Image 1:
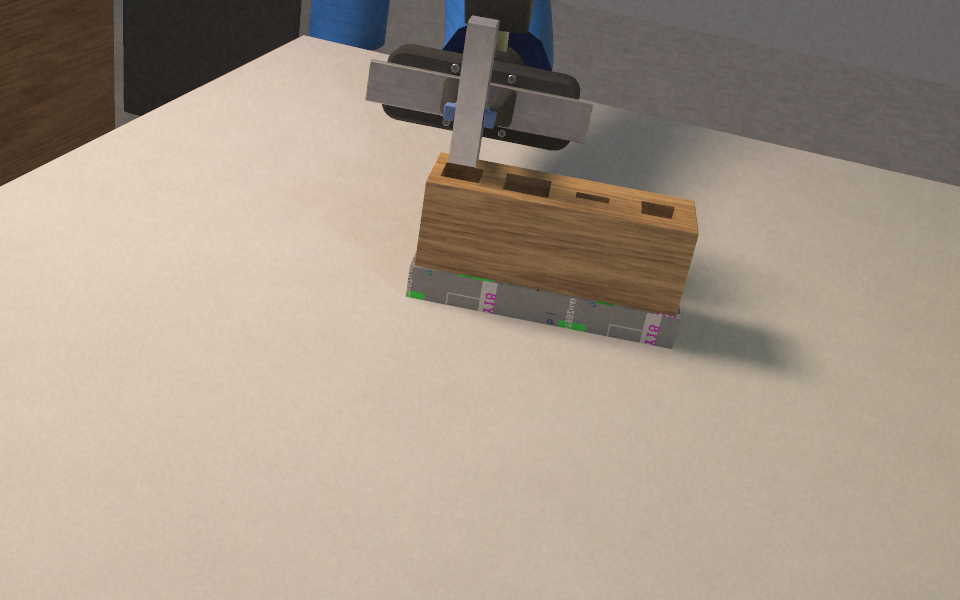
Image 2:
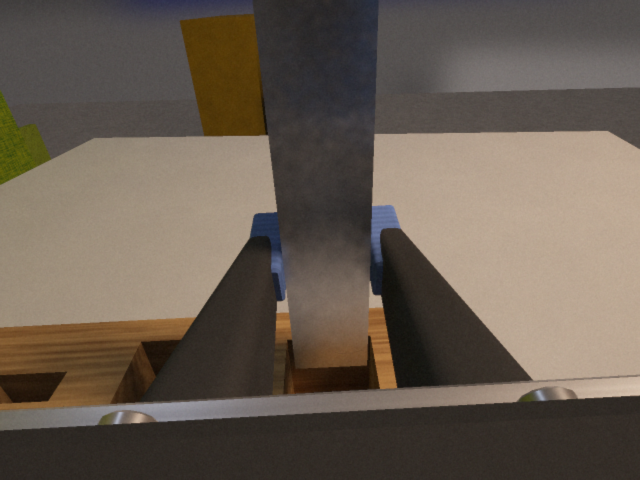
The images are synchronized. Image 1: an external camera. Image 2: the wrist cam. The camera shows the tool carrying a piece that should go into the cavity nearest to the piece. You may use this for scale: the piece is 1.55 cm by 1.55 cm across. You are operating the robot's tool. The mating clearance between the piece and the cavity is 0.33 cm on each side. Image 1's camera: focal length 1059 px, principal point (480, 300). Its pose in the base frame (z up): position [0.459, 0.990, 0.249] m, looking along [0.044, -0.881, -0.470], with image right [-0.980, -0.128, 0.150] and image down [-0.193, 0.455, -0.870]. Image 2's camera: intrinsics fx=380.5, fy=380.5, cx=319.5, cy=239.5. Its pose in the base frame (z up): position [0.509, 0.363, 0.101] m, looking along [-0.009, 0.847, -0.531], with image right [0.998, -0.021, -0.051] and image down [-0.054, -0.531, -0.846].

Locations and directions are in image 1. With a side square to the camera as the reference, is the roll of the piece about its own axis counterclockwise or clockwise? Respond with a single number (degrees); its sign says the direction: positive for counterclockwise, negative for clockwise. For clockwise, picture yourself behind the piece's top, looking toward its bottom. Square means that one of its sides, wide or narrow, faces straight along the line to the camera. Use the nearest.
-5
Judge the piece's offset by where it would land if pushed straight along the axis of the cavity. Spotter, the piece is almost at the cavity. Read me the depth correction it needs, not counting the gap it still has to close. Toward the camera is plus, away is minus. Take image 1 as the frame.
-2 mm
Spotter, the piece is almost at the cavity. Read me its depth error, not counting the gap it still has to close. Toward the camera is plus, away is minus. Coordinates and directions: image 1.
+2 mm
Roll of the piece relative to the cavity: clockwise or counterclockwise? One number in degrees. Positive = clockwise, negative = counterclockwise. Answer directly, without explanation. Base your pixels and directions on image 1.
0
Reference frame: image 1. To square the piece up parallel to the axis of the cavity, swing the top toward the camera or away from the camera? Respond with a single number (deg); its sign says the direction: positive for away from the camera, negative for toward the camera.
0
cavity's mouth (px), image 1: (462, 172)
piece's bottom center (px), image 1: (463, 161)
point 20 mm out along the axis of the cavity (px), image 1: (467, 139)
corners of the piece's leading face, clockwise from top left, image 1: (453, 154), (477, 159), (474, 167), (449, 163)
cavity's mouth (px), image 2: (330, 372)
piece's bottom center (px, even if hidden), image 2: (329, 342)
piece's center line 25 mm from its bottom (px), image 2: (326, 254)
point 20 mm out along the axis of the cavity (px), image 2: (327, 309)
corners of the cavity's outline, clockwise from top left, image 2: (286, 339), (370, 335), (384, 411), (281, 416)
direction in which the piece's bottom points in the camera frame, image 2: [0.04, 0.85, 0.53]
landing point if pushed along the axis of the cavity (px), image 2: (331, 364)
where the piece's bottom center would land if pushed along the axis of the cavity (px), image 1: (461, 174)
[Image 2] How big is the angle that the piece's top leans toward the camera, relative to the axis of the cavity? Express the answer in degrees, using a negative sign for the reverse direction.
0
